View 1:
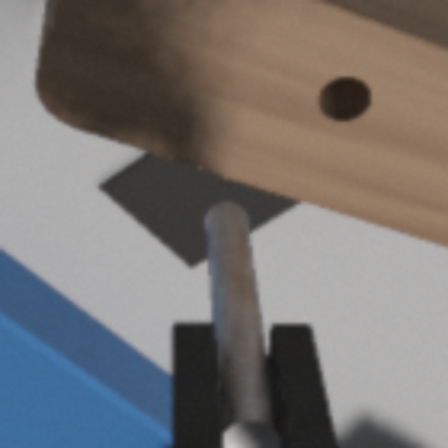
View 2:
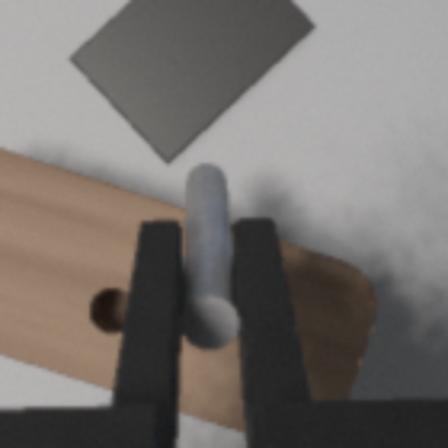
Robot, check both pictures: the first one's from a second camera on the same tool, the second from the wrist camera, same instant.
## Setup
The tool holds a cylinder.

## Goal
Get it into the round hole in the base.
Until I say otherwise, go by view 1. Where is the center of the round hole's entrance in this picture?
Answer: (344, 99)

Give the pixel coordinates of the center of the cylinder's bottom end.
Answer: (226, 222)

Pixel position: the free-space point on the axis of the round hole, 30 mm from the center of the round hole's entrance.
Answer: (363, 246)

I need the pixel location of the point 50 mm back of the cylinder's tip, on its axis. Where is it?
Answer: (245, 395)

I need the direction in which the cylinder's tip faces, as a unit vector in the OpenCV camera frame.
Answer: [-0.07, -0.55, 0.84]

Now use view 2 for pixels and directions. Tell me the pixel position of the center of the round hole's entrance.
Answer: (112, 310)

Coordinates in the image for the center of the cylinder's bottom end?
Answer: (206, 183)

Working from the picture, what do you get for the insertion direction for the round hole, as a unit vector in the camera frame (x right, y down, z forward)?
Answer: [-0.03, -0.03, 1.00]

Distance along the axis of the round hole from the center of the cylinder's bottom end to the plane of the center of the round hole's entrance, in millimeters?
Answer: 3.8 mm

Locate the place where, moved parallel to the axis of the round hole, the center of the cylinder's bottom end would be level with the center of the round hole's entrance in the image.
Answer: (206, 184)

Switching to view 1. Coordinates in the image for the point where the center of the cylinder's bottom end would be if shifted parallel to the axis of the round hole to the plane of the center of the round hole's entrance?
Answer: (226, 205)

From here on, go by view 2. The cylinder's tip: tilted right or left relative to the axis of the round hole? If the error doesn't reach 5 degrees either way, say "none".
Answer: none

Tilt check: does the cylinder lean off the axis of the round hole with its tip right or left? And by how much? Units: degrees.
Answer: 0 degrees

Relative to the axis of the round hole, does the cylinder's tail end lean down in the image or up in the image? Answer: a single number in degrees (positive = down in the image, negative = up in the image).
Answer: 19

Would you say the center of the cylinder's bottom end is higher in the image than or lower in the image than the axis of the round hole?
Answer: Higher

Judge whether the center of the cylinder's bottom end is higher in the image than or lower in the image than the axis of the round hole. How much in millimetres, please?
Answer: Higher, 20.4 mm

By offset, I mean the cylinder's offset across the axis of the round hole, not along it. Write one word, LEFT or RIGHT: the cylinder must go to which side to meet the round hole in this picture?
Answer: LEFT

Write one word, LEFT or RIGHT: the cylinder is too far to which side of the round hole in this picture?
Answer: RIGHT
